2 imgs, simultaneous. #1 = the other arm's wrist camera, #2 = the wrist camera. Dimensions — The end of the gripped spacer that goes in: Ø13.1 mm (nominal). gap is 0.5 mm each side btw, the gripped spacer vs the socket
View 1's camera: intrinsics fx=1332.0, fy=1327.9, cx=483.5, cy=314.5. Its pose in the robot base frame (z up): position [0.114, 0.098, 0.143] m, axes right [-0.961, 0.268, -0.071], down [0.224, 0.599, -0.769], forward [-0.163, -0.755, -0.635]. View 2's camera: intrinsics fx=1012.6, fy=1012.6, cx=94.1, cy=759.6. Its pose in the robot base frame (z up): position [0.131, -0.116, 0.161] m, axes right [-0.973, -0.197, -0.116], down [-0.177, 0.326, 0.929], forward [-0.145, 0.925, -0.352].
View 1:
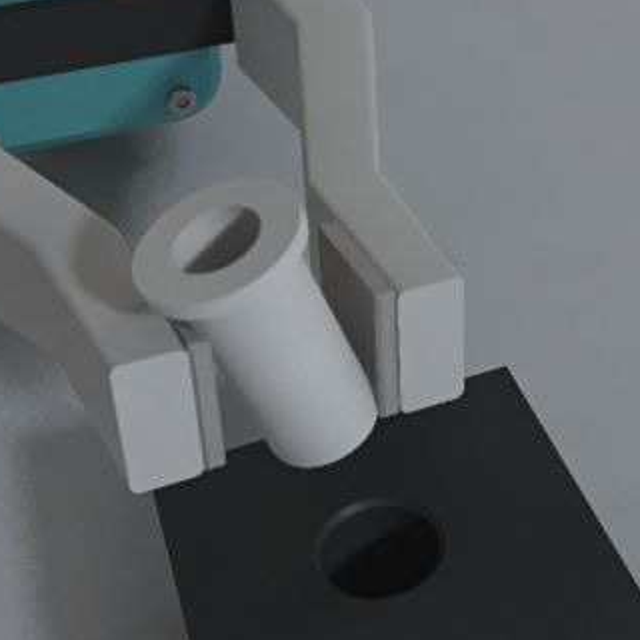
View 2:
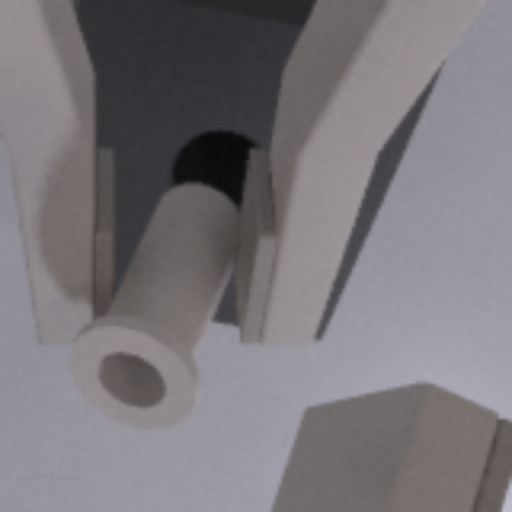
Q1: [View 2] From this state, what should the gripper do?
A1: Swing the gripped spacer's rear end 14° right, pivoting on its tip. Move the gripped spacer 2.0 mm right and 5.9 mm to the far side. Then guide it straight in.
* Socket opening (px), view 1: (379, 546)
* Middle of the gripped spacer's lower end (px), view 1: (323, 419)
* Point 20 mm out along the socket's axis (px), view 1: (356, 424)
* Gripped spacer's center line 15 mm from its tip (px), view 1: (270, 331)
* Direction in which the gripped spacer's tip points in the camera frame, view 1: [0.28, 0.67, 0.69]
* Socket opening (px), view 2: (218, 177)
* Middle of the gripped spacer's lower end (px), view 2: (200, 226)
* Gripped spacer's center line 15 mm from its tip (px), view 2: (165, 304)
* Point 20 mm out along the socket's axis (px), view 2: (208, 278)
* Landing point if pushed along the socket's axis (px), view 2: (209, 140)
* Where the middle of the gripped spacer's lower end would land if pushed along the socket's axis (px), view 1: (344, 520)
